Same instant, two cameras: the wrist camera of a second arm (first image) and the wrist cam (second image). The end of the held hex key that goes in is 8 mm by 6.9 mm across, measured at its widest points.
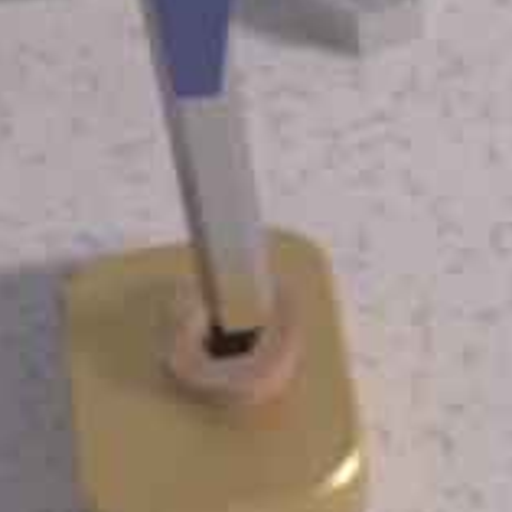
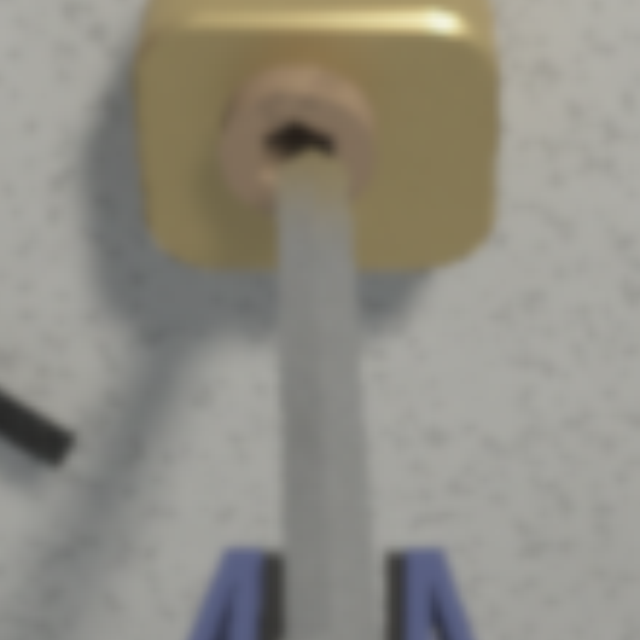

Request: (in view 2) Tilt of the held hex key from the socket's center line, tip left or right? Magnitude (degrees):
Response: 3 deg left
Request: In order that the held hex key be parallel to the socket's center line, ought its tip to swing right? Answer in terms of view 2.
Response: yes
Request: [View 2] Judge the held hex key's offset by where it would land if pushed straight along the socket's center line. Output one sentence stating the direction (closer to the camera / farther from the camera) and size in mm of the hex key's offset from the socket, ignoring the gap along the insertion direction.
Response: The hex key is 2 mm closer to the camera.
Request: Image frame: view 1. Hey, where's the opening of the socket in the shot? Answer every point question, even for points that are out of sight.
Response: (226, 328)
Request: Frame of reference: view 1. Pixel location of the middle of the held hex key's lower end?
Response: (240, 306)
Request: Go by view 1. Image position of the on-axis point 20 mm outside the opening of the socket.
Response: (206, 231)
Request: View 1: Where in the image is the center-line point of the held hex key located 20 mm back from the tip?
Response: (222, 211)
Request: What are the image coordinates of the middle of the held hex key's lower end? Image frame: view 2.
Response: (312, 179)
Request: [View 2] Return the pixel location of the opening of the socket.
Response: (297, 157)
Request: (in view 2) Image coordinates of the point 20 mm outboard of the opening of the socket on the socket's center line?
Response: (290, 276)
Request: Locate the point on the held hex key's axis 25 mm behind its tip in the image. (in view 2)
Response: (319, 339)
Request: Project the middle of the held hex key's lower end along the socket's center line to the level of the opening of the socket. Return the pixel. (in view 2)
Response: (314, 140)
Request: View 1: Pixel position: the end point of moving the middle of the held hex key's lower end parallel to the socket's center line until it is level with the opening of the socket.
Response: (246, 338)
